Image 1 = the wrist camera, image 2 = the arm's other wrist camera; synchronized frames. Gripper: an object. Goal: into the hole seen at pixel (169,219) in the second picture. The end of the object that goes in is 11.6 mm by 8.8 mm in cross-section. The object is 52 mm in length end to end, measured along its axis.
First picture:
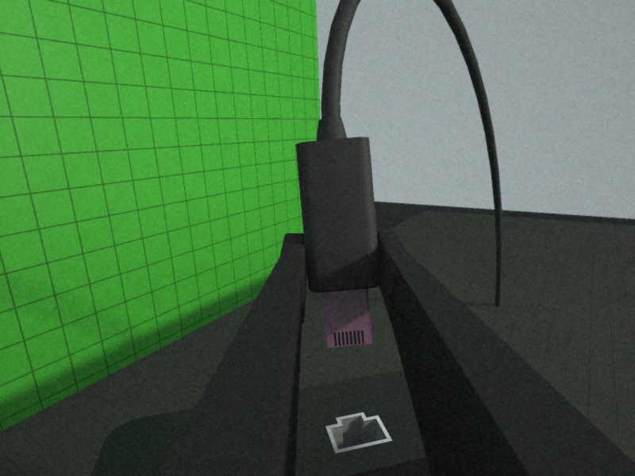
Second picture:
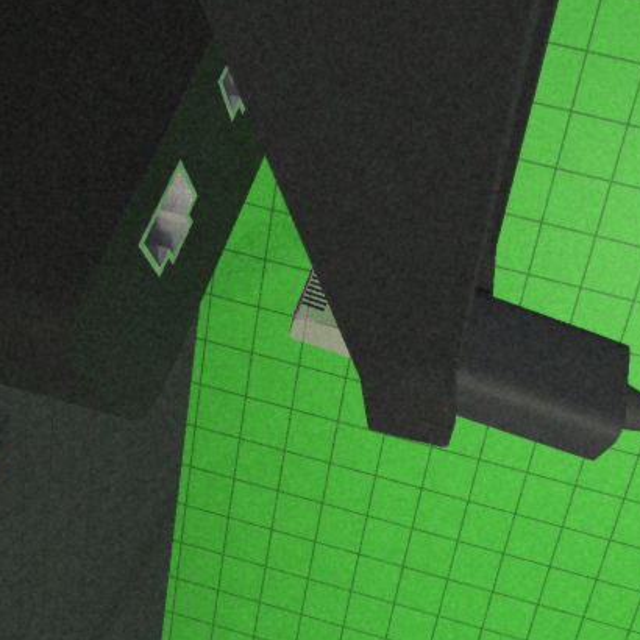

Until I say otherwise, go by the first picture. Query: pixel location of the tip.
[348, 342]
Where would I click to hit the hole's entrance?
[358, 433]
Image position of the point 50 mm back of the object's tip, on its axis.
[332, 150]
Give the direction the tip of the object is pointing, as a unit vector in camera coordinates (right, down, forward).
[0.09, 0.99, 0.07]
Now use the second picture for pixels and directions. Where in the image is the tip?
[302, 295]
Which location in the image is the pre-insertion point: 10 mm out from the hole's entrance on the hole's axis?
[236, 236]
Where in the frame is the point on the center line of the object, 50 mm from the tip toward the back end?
[600, 399]
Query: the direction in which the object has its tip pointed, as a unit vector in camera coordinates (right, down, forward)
[-0.94, -0.33, -0.13]
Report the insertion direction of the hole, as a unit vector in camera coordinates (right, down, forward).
[-0.97, -0.25, 0.07]
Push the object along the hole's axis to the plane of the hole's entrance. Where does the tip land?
[186, 265]
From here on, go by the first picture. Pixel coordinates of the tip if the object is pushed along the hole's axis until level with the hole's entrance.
[350, 403]
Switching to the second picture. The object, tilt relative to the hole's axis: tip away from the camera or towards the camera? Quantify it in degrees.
towards, 11°
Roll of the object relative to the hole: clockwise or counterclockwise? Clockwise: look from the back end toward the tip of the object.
clockwise
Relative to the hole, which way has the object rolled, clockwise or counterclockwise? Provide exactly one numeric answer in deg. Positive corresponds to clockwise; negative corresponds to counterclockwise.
+13
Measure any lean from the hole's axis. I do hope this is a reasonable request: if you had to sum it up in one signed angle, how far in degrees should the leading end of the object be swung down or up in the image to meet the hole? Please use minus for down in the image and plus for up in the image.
-5°
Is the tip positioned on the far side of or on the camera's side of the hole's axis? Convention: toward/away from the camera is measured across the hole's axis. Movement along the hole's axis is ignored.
far side
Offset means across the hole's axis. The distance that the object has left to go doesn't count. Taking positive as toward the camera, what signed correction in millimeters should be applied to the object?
+9.6 mm
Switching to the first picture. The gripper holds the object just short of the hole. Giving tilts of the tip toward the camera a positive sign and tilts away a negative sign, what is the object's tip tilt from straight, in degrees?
+12°
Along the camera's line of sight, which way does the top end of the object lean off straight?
Away from the camera
